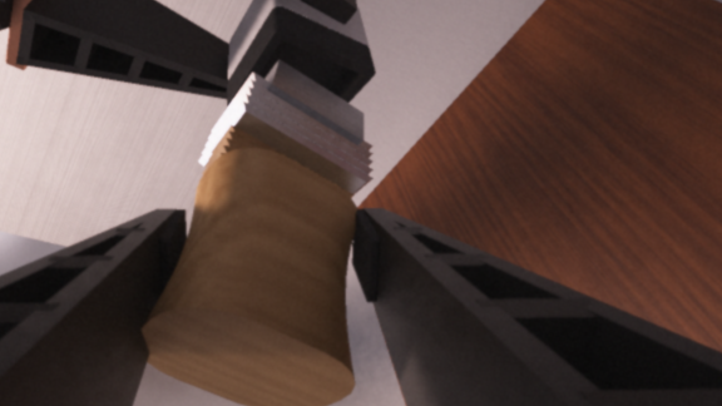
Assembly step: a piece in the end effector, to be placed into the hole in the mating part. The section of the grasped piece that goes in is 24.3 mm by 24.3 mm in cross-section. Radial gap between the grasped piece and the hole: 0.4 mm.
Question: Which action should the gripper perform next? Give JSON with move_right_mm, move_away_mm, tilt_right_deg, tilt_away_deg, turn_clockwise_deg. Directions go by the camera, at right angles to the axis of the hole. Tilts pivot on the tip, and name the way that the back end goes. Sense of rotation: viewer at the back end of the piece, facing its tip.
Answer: {"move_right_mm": 1.8, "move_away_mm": 2.6, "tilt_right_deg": 10, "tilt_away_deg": 12, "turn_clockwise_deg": -2}
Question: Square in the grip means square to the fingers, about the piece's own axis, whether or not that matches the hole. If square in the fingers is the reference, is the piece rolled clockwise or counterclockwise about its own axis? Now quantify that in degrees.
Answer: 31 deg clockwise
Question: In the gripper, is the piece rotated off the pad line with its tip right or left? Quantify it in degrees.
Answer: 9 deg right
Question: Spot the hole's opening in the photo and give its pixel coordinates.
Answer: [299, 90]
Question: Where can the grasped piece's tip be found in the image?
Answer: [295, 117]
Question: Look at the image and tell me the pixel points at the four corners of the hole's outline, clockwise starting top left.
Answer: [281, 40], [364, 75], [313, 130], [238, 104]
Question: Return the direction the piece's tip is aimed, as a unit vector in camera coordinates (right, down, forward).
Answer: [0.14, -0.64, 0.76]
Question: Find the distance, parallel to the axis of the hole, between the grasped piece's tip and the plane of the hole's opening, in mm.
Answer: 12 mm
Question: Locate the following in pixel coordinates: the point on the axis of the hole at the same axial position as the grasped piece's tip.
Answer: [302, 123]
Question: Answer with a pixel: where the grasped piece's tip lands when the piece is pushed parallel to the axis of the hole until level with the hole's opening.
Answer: [292, 84]
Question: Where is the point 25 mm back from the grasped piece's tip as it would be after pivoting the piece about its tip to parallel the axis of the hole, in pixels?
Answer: [302, 202]
